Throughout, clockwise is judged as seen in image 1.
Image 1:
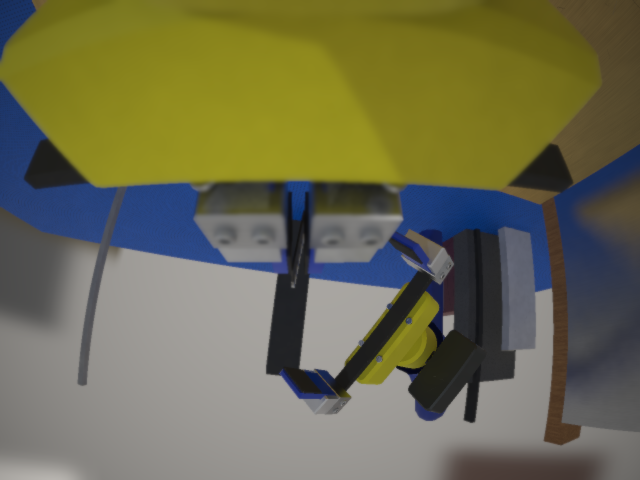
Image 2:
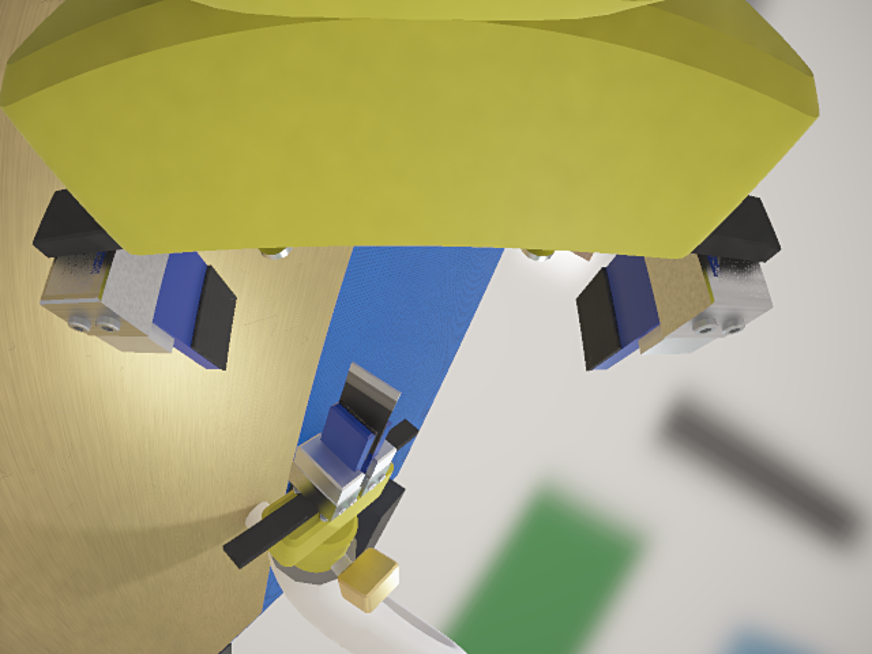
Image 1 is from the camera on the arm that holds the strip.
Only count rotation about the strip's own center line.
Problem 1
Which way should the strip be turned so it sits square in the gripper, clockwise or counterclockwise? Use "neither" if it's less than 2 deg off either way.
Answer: Counterclockwise
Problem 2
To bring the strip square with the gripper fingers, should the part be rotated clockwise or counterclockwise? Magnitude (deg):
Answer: Counterclockwise, 11 deg
